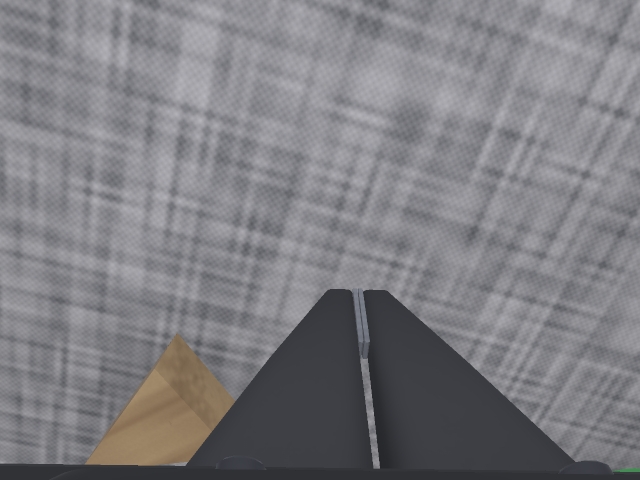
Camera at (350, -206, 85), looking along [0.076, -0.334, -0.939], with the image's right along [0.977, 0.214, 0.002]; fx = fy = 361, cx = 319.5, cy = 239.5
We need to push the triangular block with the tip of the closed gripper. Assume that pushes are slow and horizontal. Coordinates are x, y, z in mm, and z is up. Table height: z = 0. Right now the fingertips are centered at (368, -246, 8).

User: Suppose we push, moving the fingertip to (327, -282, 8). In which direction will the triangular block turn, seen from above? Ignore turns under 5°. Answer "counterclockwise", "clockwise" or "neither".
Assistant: counterclockwise
